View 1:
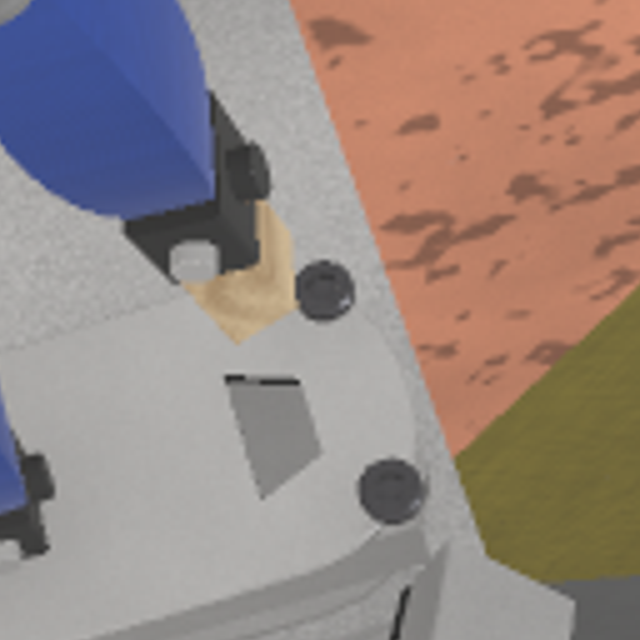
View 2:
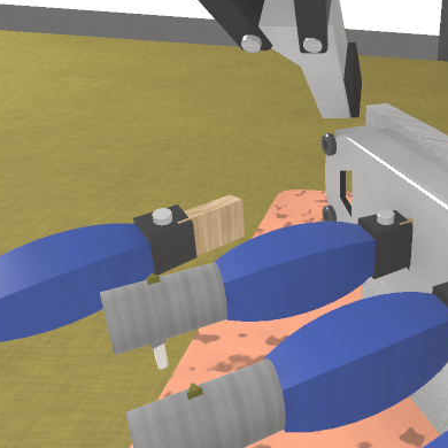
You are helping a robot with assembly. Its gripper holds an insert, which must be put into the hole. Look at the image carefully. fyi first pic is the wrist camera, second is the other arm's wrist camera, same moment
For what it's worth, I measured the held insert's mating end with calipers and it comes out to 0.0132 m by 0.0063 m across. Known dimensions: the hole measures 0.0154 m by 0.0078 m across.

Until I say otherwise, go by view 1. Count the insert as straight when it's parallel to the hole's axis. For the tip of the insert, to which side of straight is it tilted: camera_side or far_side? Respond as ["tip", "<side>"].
["tip", "camera_side"]
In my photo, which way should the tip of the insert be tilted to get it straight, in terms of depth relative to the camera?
Away from the camera
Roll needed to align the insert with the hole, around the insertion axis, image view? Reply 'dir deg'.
ccw 12
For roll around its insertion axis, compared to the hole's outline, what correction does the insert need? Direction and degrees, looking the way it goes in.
Counterclockwise 12°
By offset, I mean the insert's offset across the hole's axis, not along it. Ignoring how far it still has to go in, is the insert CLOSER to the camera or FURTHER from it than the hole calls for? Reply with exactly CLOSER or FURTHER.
FURTHER
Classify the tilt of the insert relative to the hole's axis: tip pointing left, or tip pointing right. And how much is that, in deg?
11 degrees right
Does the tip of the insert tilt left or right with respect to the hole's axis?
Right
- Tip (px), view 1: x=264, y=279
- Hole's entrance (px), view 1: x=276, y=426
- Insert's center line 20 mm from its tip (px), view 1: x=186, y=185
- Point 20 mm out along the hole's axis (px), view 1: x=248, y=352
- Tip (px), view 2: x=237, y=212
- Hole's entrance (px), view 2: x=345, y=189
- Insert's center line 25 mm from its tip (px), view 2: x=141, y=248
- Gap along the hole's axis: 31 mm
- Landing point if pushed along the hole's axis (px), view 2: x=340, y=190
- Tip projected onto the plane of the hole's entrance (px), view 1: x=305, y=400
